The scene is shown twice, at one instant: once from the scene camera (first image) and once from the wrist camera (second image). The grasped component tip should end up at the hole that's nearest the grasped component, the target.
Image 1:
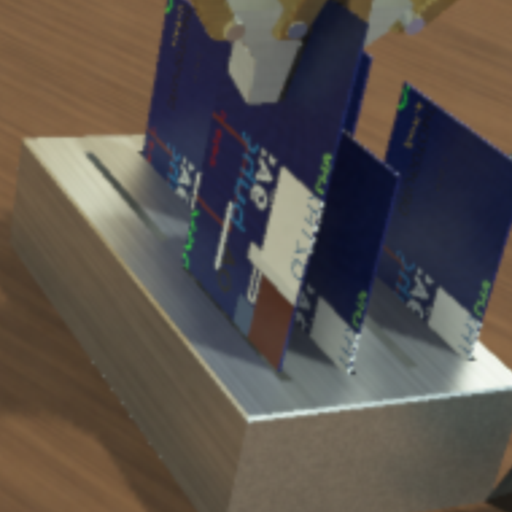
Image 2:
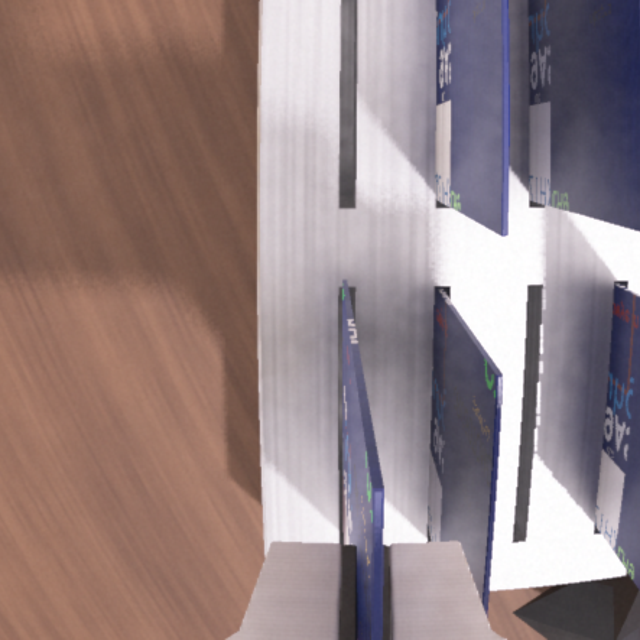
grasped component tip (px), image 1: (228, 314)
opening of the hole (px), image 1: (234, 320)
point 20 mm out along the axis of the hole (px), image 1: (249, 249)
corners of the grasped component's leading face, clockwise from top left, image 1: (183, 265), (187, 265), (278, 369), (274, 369)
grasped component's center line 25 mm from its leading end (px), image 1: (249, 225)
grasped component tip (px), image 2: (344, 415)
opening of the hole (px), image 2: (346, 427)
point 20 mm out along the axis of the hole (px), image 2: (347, 470)
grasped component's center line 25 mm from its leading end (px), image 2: (349, 470)
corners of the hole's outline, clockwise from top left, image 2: (338, 286), (355, 286), (354, 550), (338, 550)
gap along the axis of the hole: 0.0002 m
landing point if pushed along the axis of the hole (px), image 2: (344, 415)
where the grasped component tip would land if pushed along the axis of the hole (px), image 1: (228, 315)
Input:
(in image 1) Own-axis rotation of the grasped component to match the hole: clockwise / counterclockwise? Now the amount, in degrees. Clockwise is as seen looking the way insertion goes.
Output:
0°
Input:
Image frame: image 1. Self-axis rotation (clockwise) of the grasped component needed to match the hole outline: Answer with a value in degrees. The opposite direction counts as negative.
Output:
0
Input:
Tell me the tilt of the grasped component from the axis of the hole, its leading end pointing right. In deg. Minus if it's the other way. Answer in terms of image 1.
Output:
-1
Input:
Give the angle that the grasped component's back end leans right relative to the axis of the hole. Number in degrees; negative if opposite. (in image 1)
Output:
1
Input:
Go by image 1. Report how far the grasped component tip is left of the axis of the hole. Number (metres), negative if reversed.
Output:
0.0017
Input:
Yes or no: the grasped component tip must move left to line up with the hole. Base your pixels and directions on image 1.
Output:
no
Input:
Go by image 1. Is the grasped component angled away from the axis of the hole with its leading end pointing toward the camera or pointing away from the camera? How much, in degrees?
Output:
1° toward
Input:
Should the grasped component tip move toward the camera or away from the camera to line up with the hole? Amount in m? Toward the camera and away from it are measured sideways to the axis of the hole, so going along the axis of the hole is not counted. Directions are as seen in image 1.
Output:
0.0020 m toward
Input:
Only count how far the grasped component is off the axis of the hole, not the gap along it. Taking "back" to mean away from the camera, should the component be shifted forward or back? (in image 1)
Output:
forward
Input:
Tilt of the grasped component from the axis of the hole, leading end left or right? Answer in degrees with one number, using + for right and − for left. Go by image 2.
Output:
-1
